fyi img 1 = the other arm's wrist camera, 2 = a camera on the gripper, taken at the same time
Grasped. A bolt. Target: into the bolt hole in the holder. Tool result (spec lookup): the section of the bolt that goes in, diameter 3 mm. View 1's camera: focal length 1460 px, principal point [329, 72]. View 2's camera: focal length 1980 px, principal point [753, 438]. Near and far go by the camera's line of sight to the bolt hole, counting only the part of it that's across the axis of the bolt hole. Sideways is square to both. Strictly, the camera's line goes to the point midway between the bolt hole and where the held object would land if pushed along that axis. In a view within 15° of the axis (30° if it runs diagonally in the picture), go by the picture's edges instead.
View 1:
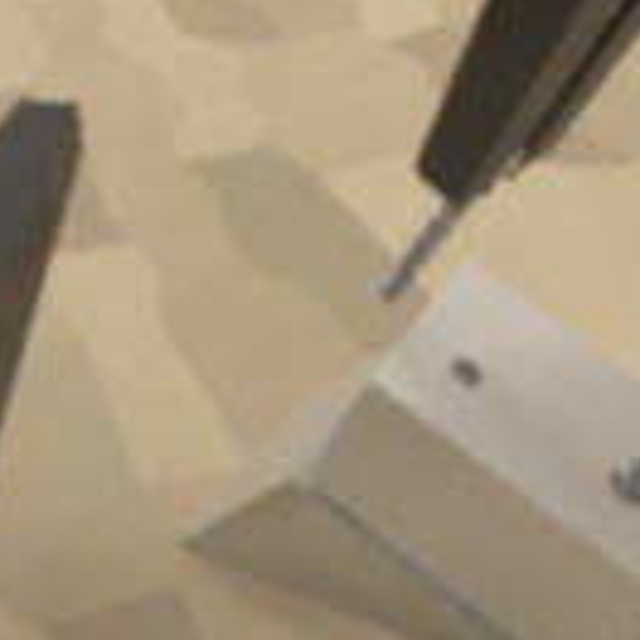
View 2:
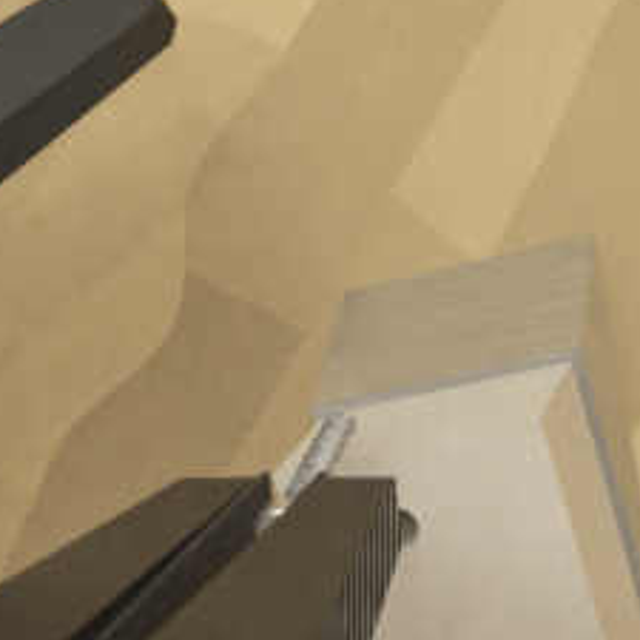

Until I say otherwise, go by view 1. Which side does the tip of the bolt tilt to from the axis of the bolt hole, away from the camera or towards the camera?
towards
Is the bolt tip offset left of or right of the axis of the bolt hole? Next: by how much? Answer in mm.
12.0 mm left
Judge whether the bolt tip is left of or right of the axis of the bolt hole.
left
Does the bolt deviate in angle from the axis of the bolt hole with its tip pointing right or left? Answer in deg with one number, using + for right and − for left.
-5
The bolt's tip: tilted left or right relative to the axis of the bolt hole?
left
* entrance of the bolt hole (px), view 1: [468, 370]
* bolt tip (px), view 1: [384, 295]
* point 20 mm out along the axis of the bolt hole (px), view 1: [556, 247]
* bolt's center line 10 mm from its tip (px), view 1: [431, 235]
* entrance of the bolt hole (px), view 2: [397, 528]
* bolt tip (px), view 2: [340, 422]
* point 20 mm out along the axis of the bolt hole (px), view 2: [339, 614]
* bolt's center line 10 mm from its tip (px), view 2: [317, 465]
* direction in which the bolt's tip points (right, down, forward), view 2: [0.01, -0.38, 0.92]
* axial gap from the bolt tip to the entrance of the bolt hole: 2.6 mm
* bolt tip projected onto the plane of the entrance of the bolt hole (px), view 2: [348, 413]
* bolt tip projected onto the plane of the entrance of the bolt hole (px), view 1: [374, 310]
